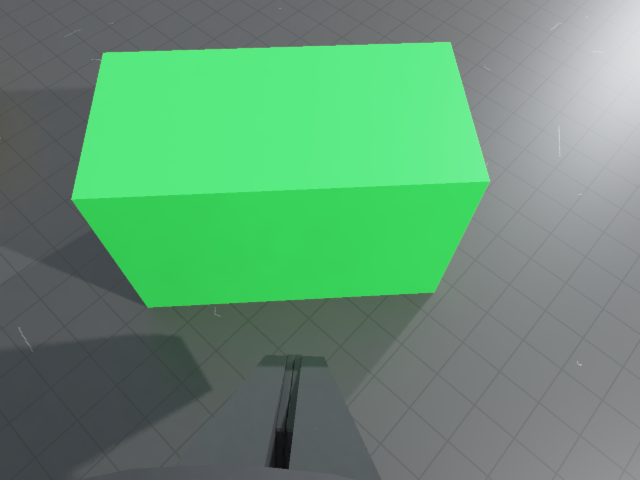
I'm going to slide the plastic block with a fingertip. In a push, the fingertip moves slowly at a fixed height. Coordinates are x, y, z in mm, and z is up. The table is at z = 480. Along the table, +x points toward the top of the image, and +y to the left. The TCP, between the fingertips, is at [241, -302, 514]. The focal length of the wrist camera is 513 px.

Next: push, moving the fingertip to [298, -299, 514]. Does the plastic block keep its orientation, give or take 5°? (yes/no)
yes

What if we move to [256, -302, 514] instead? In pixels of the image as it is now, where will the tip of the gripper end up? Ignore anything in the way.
[295, 326]

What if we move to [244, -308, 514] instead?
[318, 369]

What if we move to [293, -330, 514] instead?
[389, 214]

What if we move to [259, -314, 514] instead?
[341, 317]
